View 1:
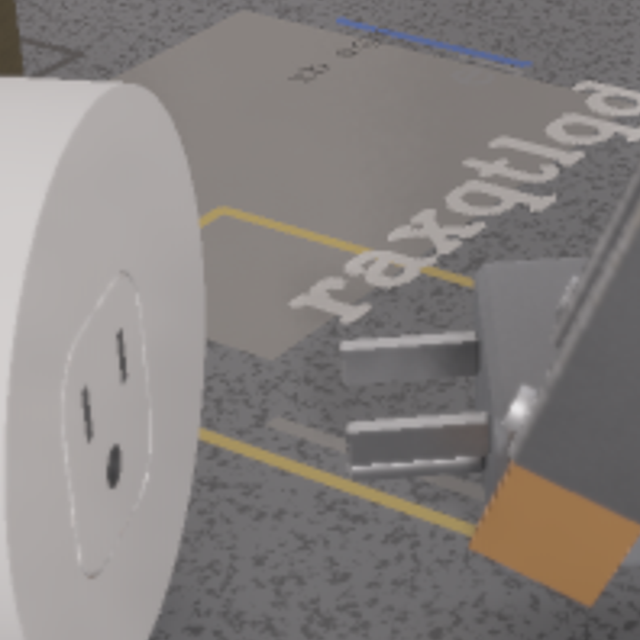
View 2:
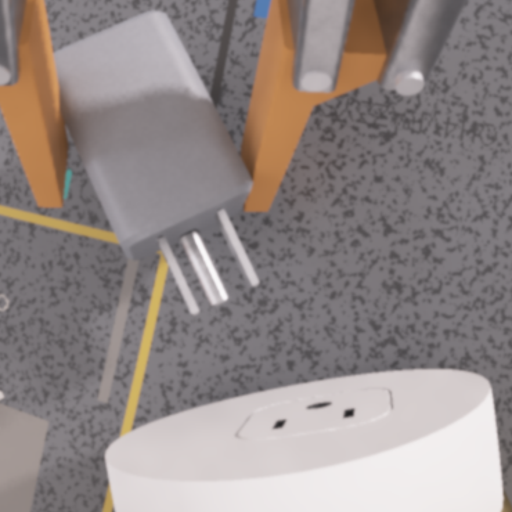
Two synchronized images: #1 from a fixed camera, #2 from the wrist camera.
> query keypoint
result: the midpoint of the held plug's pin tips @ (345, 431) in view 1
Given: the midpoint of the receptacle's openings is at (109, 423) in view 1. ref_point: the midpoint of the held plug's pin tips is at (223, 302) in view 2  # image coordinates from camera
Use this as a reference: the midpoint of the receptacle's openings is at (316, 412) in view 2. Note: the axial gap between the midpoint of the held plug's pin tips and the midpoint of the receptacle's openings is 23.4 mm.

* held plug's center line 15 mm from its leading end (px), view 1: (470, 422)
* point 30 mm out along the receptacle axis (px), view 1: (368, 443)
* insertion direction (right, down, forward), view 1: [-0.98, -0.06, 0.17]
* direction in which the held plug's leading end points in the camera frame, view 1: [-1.00, 0.07, -0.05]
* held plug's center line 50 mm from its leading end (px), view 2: (122, 89)
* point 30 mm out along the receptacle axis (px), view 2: (289, 255)
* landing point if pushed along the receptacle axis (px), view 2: (243, 413)
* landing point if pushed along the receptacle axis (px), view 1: (156, 417)
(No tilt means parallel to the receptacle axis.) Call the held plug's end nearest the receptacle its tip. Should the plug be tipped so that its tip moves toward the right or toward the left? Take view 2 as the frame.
Its tip should move toward the left.
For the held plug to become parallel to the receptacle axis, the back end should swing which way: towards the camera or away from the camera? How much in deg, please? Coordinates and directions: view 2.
towards, 2°
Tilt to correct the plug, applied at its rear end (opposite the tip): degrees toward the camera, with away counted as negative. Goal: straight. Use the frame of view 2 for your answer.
2°
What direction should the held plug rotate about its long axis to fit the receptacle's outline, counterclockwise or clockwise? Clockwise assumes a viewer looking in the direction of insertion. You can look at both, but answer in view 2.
clockwise
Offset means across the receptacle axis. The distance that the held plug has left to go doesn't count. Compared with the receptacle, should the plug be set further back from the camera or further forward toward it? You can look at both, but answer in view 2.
Further forward
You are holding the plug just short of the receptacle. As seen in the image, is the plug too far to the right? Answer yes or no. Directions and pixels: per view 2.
No
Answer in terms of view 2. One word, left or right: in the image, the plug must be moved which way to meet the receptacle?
right
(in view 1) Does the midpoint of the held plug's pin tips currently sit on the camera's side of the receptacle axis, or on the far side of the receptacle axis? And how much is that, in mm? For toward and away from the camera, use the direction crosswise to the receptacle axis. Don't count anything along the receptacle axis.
far side, 18.2 mm
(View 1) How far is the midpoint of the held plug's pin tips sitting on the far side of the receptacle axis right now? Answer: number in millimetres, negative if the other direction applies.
18.2
